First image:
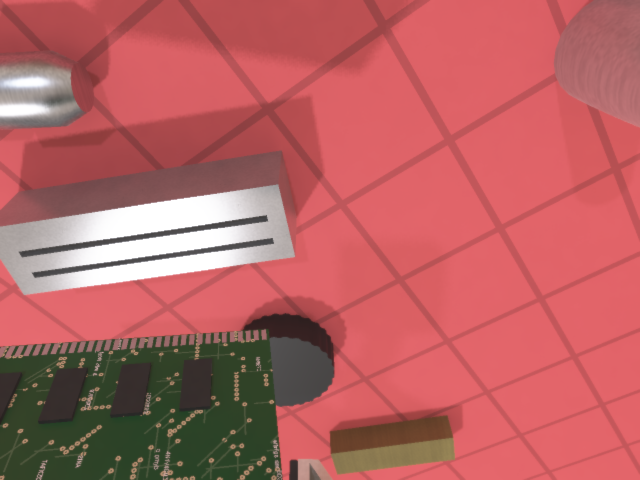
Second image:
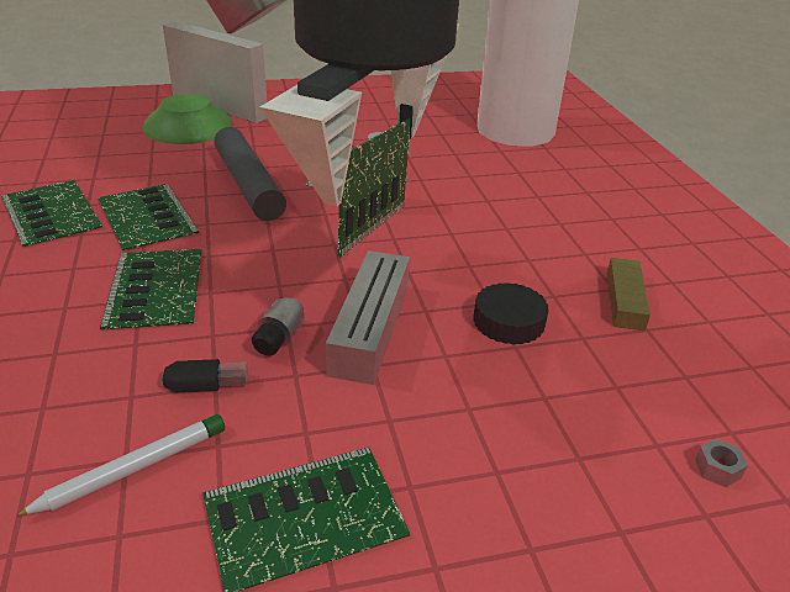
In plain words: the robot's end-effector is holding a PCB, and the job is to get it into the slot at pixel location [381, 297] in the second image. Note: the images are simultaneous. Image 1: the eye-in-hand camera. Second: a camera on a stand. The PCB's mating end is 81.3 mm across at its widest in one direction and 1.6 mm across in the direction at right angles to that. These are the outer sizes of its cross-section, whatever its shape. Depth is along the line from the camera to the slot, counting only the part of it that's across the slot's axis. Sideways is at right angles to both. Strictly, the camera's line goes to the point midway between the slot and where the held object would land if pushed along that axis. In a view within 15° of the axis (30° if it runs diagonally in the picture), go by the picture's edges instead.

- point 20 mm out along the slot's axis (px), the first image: (133,298)
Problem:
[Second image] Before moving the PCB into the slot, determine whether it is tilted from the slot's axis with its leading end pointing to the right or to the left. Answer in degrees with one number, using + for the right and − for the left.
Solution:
-2
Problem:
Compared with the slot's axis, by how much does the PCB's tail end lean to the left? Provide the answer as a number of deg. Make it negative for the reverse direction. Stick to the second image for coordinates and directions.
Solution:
-2
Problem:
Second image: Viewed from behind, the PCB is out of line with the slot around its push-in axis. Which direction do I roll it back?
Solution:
Counterclockwise
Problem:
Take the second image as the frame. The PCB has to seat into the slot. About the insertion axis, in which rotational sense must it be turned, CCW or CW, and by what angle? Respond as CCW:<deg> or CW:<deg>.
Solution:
CCW:12
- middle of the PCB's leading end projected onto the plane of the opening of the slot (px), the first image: (150,241)
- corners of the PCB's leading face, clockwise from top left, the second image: (339,255), (400,207), (402,208), (342,256)
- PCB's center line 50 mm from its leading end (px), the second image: (378,141)
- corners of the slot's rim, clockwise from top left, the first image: (34,272), (269,238), (270,244), (38,277)
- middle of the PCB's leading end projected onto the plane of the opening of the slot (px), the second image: (372,293)
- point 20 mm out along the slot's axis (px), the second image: (382,269)
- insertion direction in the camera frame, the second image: [-0.04, 0.80, 0.59]
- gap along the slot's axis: 43.5 mm
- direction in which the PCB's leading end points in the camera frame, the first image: [-0.15, -0.54, 0.83]
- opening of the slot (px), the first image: (151,258)
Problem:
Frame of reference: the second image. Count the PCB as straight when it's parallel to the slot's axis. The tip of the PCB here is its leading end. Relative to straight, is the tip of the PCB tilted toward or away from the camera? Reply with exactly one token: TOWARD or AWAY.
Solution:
TOWARD
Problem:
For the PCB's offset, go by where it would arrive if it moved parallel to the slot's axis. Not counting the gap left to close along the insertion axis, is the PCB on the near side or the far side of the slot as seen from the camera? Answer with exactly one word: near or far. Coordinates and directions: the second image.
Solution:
far
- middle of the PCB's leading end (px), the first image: (104,341)
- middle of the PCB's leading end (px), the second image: (373,230)
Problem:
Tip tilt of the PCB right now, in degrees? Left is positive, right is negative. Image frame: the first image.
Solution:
+6°
